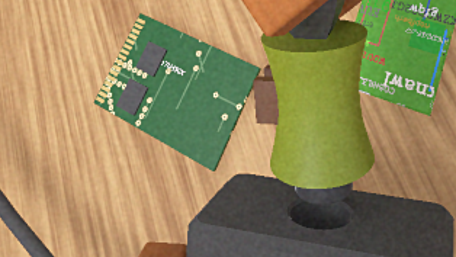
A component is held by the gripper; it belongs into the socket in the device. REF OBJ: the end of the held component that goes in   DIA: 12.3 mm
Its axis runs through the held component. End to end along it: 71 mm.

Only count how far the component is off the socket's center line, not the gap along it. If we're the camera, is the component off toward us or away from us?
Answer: away from us
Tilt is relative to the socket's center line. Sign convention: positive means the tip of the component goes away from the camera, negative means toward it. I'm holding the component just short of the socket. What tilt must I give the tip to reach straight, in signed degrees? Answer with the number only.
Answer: -6.9
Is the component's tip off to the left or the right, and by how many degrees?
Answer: The right, 6.2°
